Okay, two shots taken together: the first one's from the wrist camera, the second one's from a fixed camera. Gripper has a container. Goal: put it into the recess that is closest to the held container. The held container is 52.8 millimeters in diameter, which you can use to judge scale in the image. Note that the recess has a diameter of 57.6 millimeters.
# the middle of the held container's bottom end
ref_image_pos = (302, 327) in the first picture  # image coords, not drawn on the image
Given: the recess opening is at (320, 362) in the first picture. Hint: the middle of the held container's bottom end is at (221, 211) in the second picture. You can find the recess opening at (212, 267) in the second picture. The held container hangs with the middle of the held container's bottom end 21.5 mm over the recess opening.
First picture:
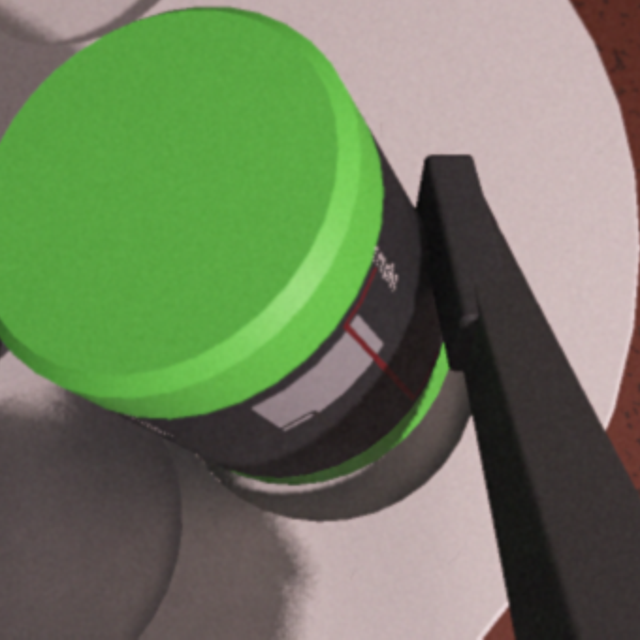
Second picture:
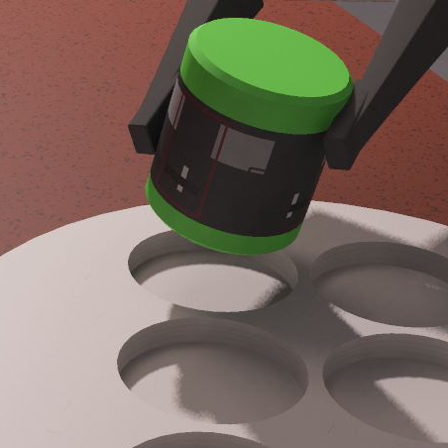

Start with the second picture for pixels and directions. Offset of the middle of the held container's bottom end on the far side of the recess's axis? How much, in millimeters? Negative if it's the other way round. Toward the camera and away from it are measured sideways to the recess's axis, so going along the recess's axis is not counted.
0
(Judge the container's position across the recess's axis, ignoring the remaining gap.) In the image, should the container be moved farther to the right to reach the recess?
No
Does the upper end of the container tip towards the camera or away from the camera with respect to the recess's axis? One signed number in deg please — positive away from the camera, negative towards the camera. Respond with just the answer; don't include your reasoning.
-4.6
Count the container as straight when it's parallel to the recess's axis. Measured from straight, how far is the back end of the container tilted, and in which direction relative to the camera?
4.6°, toward the camera
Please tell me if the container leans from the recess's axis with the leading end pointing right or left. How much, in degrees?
left, 10.6 degrees
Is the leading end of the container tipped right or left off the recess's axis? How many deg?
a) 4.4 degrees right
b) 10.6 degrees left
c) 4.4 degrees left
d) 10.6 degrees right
b
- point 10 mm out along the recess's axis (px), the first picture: (314, 345)
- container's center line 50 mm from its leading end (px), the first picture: (175, 206)
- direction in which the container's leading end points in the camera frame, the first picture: [0.39, 0.43, 0.82]
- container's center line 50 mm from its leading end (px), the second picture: (265, 79)
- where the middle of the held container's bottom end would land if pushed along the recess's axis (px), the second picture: (215, 267)
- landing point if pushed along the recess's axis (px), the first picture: (316, 365)
